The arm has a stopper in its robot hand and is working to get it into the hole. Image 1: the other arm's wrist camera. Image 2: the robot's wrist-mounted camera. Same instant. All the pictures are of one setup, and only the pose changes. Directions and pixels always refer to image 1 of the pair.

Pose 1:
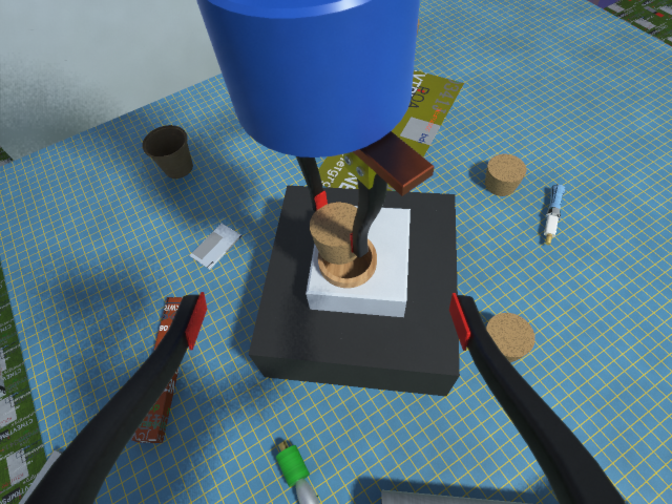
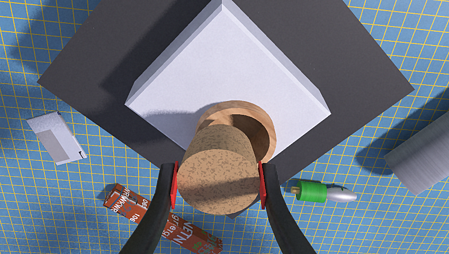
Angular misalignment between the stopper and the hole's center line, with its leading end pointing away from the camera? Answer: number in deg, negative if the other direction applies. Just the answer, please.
-3

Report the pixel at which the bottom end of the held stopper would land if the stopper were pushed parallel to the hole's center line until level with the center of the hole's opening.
(340, 250)

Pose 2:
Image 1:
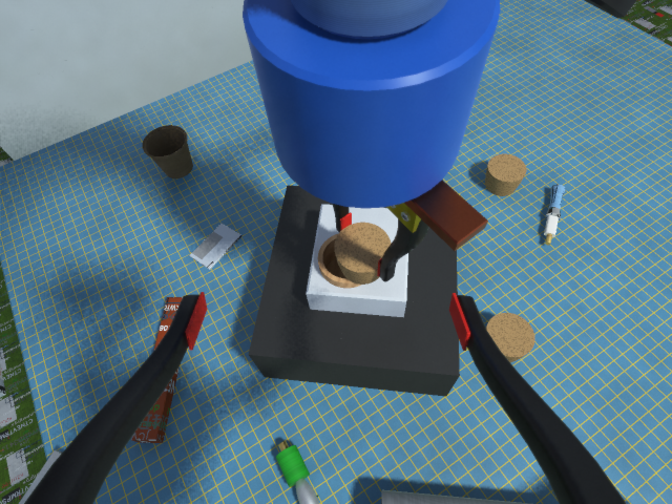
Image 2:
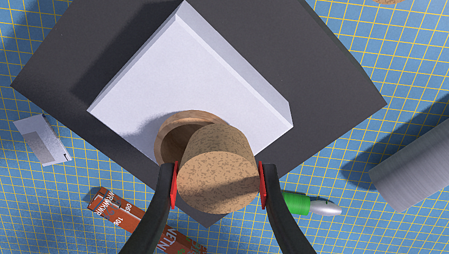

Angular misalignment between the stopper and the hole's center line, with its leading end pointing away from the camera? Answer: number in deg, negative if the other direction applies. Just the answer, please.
+4

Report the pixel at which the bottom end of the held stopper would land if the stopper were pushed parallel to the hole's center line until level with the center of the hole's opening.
(362, 265)

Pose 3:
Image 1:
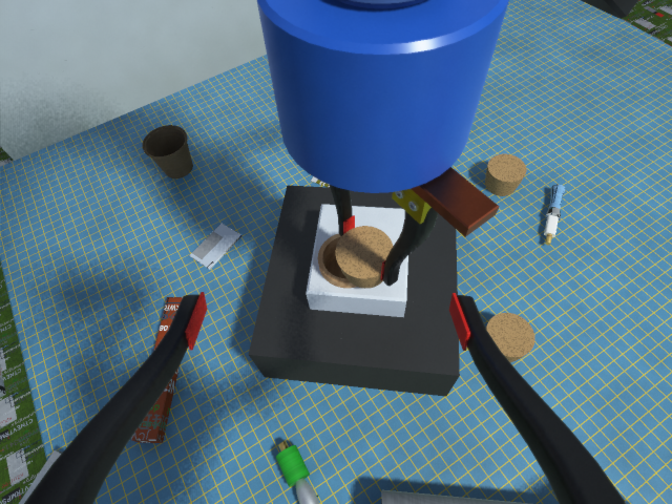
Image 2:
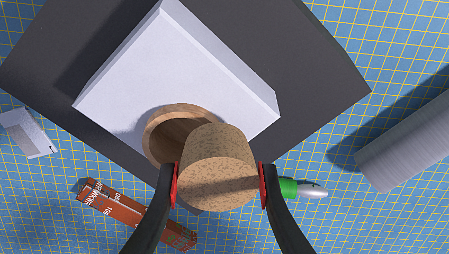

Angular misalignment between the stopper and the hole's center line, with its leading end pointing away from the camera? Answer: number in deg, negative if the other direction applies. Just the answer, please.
+6

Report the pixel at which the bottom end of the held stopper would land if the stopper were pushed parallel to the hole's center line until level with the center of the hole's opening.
(366, 270)

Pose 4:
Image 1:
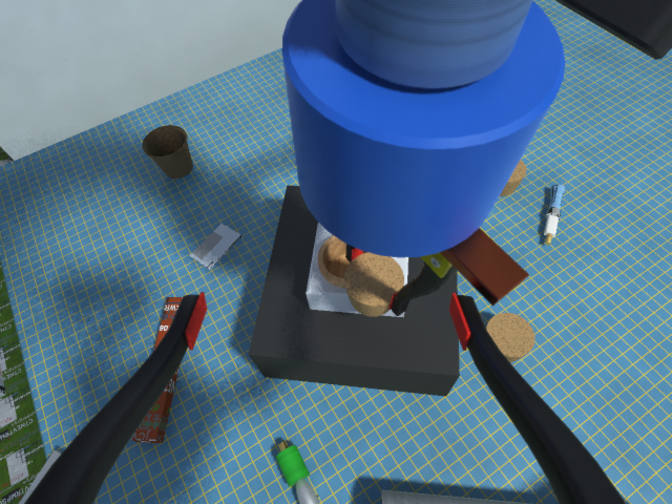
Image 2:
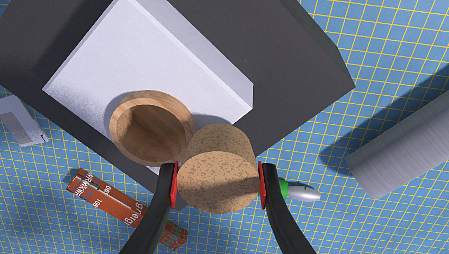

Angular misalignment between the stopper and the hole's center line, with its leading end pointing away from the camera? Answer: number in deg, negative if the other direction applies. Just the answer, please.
+2

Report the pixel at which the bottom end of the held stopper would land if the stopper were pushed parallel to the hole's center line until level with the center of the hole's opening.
(372, 295)

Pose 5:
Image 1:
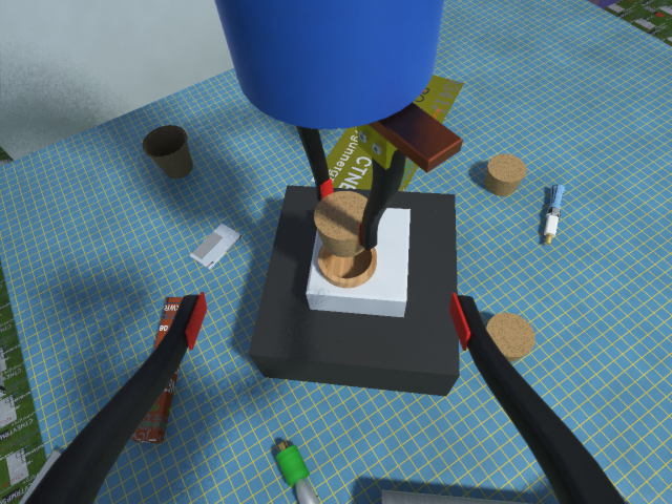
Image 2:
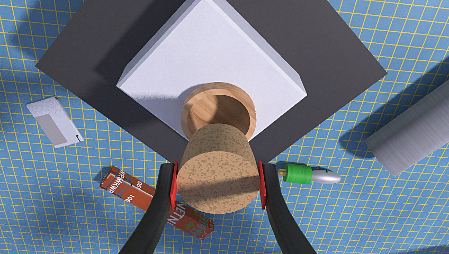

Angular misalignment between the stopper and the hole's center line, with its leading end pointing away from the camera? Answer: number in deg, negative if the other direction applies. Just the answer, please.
0

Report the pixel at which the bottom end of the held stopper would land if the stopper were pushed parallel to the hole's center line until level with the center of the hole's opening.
(347, 256)
